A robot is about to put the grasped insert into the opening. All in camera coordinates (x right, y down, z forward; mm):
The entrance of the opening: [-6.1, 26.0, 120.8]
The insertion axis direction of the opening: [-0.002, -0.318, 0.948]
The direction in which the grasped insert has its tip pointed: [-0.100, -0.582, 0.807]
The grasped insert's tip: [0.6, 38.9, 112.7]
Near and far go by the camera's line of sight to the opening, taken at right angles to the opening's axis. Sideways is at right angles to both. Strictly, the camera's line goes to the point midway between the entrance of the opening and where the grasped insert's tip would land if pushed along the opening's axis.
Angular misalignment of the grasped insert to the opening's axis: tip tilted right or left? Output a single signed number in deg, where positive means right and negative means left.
-6
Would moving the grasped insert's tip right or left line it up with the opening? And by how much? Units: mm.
left, 7 mm
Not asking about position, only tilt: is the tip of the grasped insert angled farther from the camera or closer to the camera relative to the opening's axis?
closer
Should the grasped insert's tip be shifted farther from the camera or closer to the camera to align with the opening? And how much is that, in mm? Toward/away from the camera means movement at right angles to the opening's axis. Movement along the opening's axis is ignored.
closer, 9 mm
